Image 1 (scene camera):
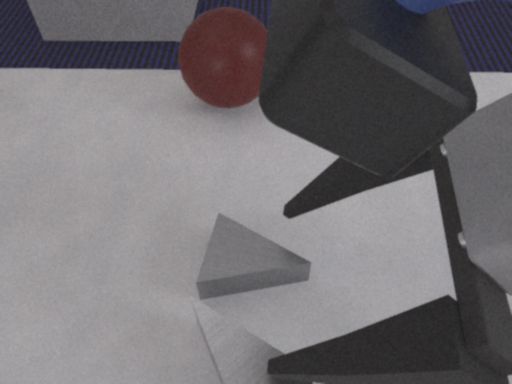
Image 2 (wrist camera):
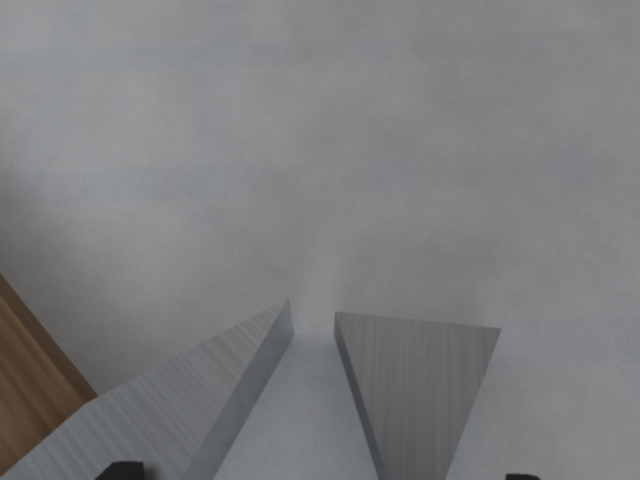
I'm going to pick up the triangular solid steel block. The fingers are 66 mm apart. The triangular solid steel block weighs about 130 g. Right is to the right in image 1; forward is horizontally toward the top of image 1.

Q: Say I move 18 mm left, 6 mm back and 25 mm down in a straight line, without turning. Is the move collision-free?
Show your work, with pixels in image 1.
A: Path of the gripper's tip: (279, 281) to (237, 320)
Height above the table: 29 mm to 4 mm
After 3 mm, a finger hits the hammer at (270, 366).
Answer: No.
